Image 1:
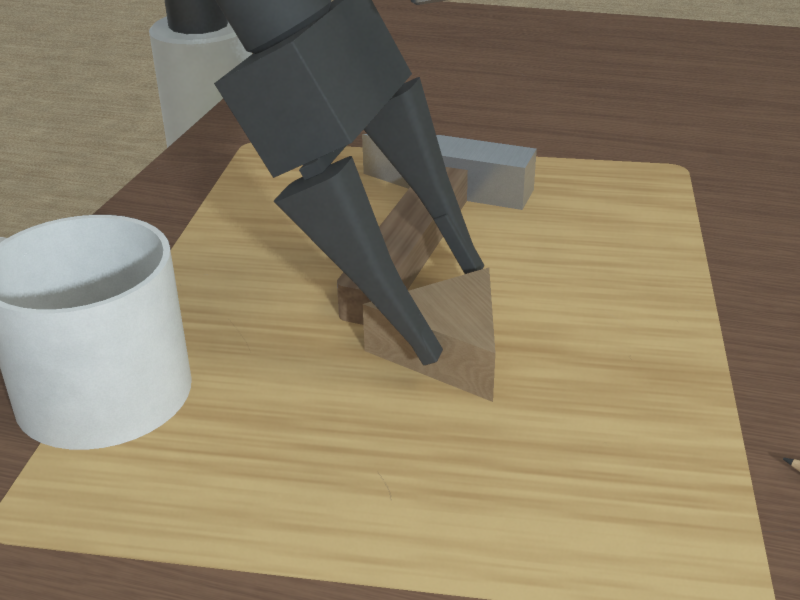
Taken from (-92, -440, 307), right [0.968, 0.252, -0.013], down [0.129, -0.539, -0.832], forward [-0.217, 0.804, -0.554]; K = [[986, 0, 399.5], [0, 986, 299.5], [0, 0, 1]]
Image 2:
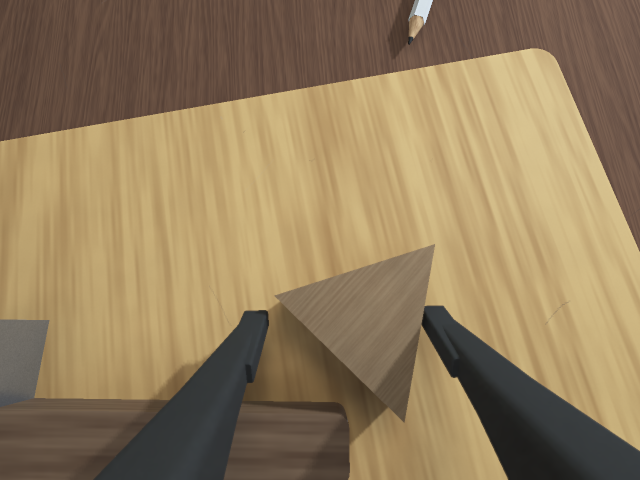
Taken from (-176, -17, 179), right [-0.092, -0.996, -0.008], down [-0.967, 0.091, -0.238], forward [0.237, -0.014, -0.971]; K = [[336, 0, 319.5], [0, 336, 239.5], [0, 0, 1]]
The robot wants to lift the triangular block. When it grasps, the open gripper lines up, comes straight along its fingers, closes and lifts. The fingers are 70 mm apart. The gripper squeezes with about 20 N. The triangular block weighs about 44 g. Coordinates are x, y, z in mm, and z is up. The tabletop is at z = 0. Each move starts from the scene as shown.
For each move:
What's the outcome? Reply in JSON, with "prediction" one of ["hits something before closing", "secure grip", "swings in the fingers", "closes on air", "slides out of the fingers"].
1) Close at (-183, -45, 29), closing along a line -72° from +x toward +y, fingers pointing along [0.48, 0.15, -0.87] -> {"prediction": "slides out of the fingers"}
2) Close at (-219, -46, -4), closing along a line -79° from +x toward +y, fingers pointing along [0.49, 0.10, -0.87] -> {"prediction": "hits something before closing"}
